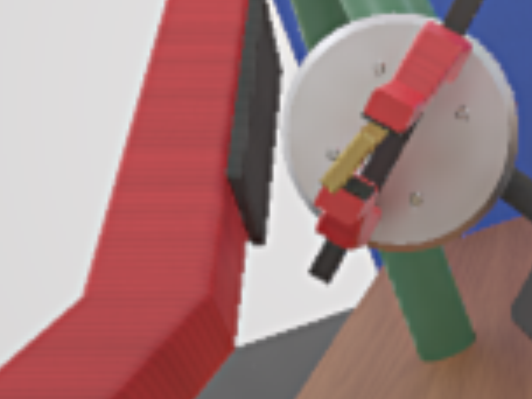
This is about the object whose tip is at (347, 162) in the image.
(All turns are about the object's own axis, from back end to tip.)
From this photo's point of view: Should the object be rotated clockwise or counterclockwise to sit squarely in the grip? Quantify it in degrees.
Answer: Counterclockwise, 11°
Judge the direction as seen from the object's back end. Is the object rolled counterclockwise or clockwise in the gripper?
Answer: Counterclockwise
